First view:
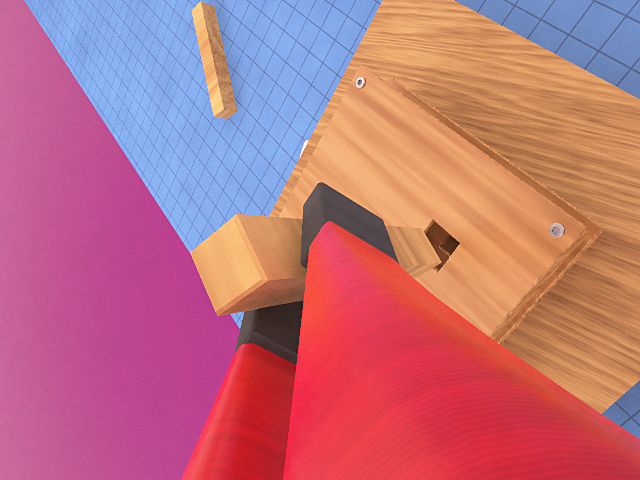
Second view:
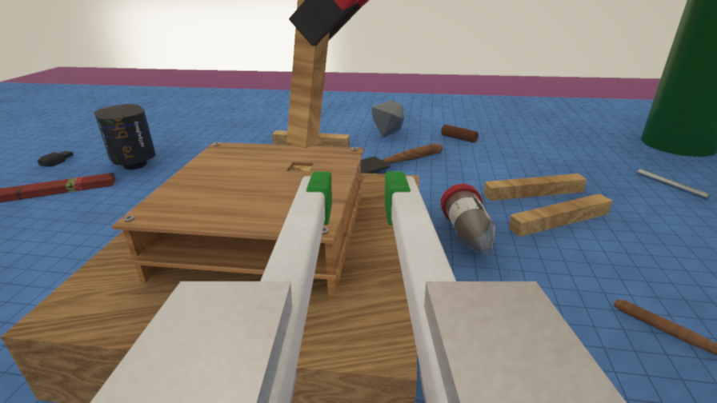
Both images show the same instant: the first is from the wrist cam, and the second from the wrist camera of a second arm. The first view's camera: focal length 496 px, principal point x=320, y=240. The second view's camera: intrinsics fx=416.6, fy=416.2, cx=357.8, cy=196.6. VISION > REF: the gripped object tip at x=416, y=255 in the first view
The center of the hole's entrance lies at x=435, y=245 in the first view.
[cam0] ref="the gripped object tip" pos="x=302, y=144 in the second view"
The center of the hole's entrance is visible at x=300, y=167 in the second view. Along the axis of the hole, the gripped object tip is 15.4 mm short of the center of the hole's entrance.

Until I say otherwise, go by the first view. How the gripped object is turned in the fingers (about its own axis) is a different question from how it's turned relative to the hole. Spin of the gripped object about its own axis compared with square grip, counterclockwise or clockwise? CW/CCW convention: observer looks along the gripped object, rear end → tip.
clockwise
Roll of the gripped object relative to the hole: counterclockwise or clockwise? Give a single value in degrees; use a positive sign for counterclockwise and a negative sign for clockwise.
-19
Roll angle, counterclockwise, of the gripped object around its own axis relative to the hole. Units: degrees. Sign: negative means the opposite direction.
-19
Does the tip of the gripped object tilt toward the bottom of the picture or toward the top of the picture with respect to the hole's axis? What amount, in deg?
0 degrees
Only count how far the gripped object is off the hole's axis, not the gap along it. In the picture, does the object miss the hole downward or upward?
It misses downward in the picture.
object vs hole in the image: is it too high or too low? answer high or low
low
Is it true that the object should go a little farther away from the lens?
Yes
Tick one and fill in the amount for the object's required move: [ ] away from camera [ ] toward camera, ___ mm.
Away from camera, 1.3 mm
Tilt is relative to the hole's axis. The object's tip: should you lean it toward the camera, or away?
toward
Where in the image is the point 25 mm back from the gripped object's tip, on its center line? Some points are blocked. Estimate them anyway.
x=385, y=256
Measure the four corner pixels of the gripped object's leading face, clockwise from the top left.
x=393, y=249, x=421, y=231, x=439, y=261, x=410, y=279
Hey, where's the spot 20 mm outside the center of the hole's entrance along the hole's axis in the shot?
x=404, y=247
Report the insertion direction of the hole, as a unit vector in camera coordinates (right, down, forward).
[0.67, -0.01, 0.74]
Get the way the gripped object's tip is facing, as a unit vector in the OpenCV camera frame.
[0.52, 0.01, 0.85]
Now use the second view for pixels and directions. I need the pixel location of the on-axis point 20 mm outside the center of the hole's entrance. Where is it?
x=297, y=135
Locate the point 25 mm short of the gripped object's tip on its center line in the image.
x=306, y=100
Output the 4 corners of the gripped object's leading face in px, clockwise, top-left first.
x=288, y=143, x=299, y=140, x=316, y=144, x=305, y=148
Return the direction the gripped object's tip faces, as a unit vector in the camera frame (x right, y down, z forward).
[-0.13, 0.92, 0.37]
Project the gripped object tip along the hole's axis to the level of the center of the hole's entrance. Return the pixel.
x=304, y=168
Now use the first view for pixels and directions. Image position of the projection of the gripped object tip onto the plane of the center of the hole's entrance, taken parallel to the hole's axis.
x=438, y=253
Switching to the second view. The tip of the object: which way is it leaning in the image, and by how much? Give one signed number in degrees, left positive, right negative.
9°
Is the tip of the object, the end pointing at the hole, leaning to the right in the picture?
No
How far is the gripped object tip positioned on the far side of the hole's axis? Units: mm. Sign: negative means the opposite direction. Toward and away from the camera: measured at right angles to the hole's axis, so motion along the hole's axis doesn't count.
-2.0
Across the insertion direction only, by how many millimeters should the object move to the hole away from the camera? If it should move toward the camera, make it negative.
+2.0 mm
